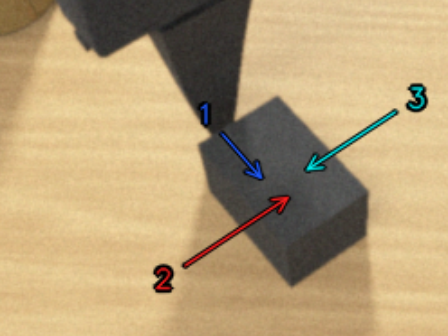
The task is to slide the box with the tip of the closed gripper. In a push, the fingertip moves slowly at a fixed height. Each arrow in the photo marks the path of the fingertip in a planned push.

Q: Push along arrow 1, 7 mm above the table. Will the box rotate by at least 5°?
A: No.
